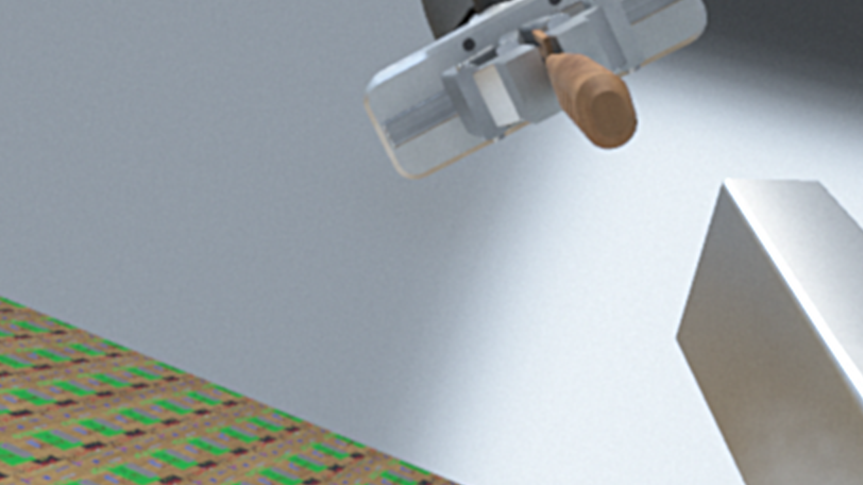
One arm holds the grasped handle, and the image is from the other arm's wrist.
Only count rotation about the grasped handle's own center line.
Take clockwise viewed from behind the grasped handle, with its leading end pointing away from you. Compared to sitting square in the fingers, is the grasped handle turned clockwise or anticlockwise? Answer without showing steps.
anticlockwise

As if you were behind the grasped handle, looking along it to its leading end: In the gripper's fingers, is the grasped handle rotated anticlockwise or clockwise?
anticlockwise

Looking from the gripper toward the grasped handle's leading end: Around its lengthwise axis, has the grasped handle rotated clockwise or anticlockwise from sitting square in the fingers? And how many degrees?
6 degrees anticlockwise
